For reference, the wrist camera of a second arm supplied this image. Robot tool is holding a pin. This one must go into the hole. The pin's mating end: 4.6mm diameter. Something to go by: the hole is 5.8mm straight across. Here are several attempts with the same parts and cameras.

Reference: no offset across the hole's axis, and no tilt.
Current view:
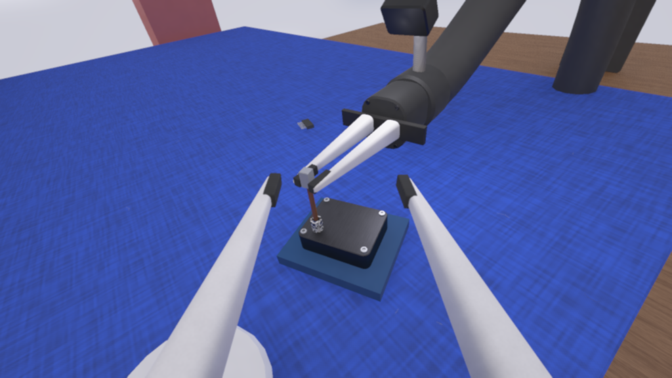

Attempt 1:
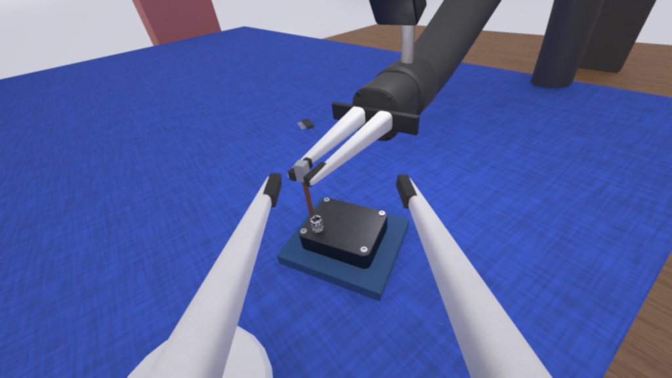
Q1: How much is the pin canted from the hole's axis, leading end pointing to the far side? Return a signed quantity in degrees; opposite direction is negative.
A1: 0
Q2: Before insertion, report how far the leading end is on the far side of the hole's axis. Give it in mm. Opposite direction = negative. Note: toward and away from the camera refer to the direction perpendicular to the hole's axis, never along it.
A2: -2
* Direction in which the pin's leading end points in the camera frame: [0.11, 0.77, 0.62]

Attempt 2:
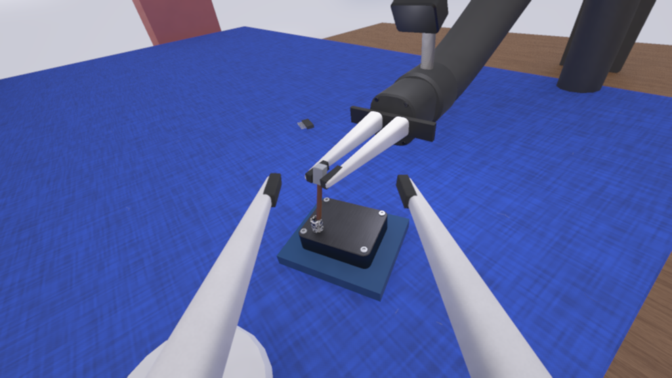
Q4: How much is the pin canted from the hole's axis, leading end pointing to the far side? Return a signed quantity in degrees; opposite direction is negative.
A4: -3
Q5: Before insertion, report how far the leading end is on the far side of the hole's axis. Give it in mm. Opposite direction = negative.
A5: -1
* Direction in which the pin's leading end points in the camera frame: [-0.05, 0.83, 0.55]

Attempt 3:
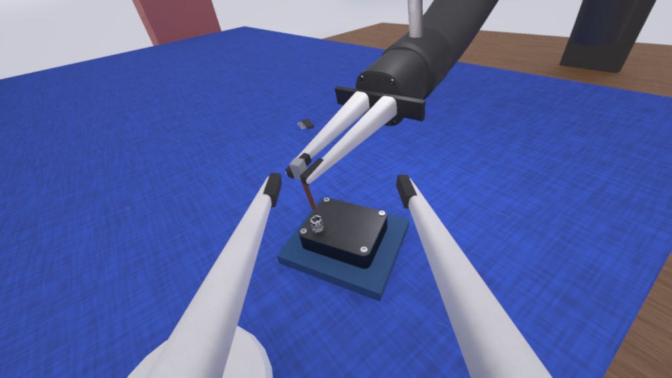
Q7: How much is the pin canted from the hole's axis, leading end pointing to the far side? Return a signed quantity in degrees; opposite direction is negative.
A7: 5
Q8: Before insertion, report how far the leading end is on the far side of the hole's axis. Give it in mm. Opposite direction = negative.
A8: 2
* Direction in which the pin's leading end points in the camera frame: [0.19, 0.69, 0.69]

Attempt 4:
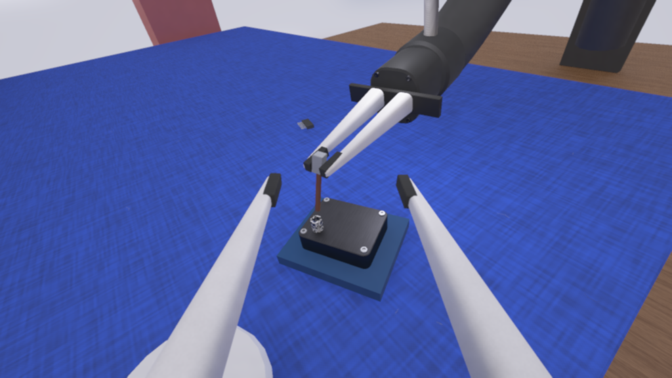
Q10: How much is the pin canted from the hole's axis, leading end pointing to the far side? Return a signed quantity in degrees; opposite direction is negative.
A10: -2
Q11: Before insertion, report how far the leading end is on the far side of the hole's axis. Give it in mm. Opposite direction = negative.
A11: -4
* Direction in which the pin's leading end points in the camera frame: [-0.07, 0.82, 0.56]

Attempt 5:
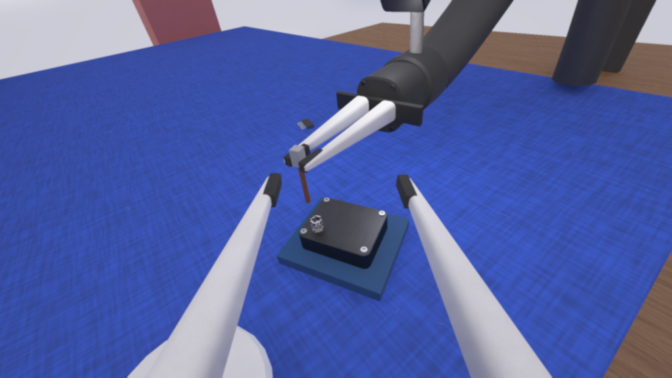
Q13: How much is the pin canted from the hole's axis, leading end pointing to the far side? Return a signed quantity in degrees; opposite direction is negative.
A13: 0
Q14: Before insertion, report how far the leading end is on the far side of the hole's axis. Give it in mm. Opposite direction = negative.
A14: 4
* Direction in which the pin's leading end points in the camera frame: [0.11, 0.78, 0.62]

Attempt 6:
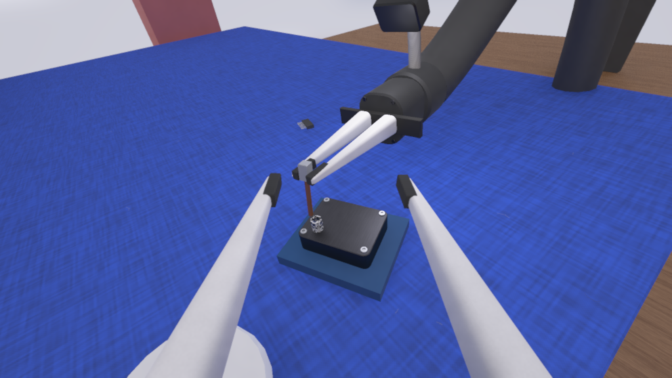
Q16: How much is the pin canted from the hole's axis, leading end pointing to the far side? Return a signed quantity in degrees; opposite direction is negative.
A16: -4
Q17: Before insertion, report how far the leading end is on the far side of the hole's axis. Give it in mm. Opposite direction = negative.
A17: 5
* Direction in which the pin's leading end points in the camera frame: [0.04, 0.83, 0.56]

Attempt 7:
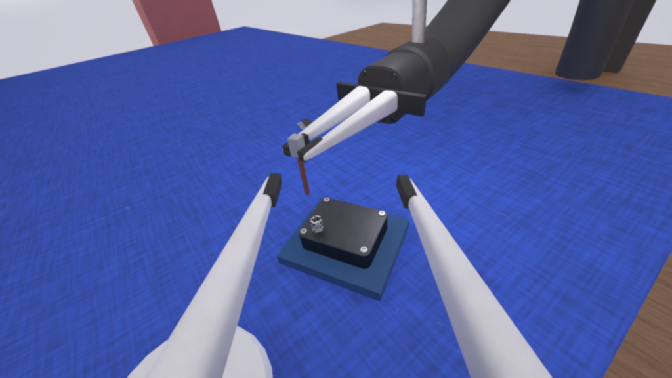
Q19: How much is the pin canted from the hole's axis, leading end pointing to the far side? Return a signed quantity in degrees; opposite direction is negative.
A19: 0
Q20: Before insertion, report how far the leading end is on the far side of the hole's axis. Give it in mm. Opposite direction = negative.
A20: 2
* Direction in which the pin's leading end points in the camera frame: [0.11, 0.77, 0.62]
